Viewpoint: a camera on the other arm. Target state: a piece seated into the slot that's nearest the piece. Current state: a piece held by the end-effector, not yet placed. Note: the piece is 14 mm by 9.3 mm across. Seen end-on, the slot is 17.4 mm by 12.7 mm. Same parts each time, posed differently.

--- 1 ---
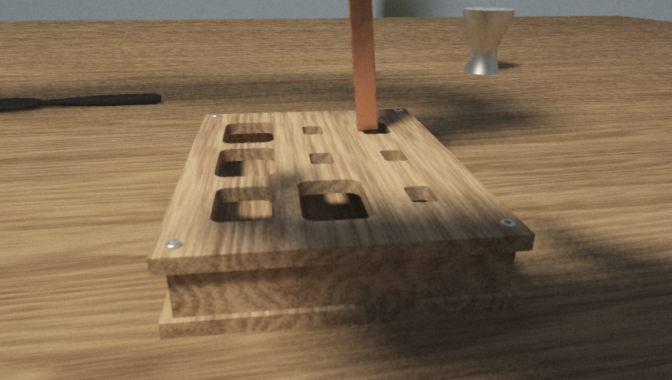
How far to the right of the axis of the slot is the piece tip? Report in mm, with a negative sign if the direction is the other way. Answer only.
-4

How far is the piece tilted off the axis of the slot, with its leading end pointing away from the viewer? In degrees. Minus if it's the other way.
10.8

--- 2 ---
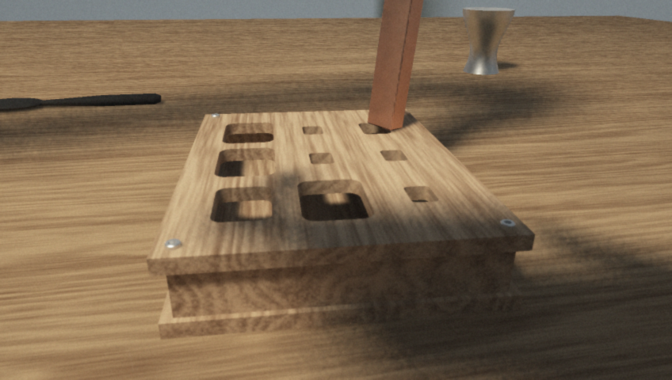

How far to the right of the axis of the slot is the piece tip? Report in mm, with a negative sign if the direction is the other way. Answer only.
5

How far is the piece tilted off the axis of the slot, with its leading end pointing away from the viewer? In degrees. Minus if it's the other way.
-2.8

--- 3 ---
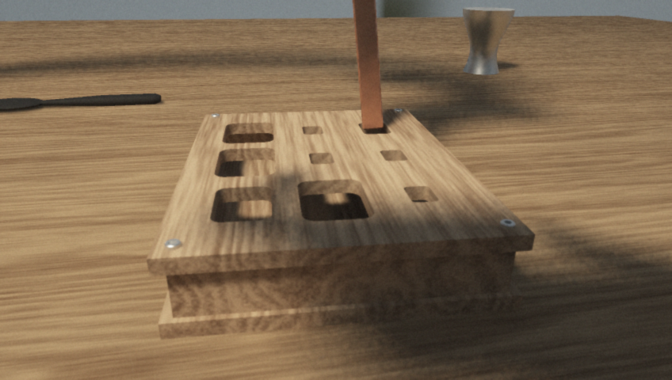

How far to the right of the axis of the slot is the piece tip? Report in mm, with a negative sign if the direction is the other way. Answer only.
-1

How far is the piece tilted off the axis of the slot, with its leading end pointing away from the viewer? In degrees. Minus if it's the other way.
1.4

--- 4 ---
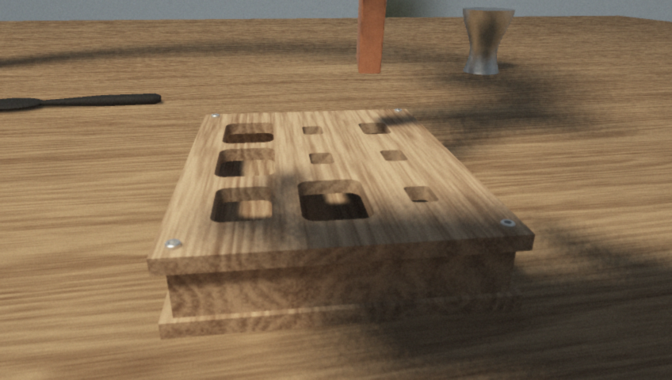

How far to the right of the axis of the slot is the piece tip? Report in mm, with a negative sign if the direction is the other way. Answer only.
-4

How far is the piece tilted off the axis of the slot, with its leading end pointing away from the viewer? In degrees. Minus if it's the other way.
20.7

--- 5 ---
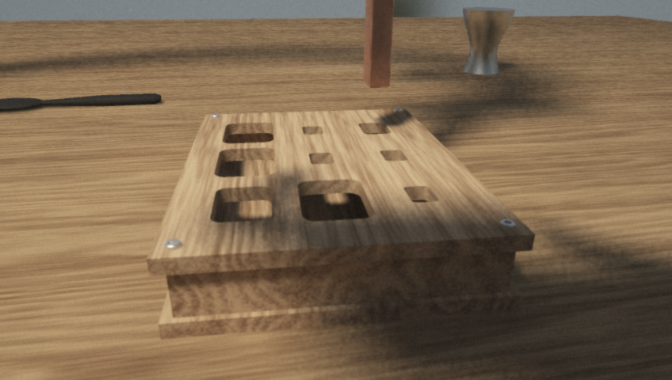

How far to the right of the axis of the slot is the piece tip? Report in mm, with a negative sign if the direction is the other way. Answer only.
0

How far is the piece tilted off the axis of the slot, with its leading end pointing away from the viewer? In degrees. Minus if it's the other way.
0.0

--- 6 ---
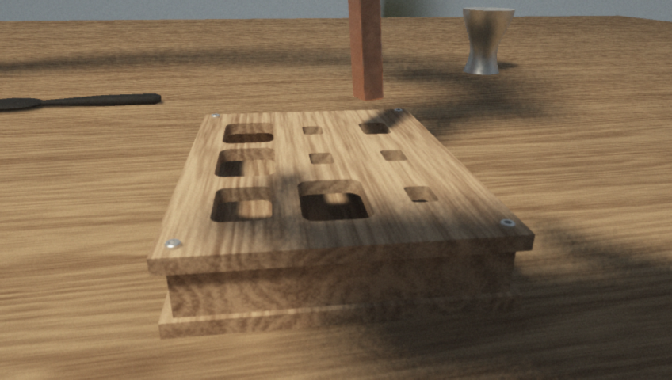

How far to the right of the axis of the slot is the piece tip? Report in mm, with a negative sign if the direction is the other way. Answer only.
-3

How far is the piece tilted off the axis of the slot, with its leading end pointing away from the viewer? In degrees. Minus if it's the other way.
-2.7

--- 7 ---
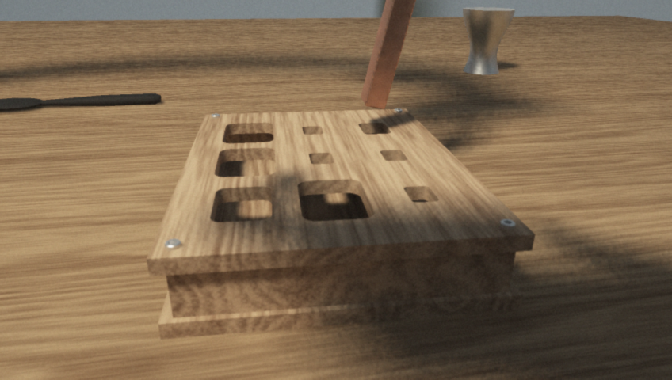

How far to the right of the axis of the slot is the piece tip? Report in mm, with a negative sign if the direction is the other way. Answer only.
-1

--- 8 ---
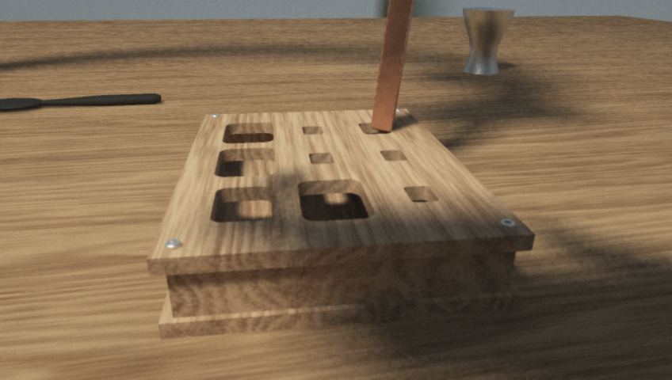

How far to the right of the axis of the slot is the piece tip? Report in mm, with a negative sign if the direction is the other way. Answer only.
4

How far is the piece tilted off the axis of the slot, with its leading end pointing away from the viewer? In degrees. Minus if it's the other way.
2.5
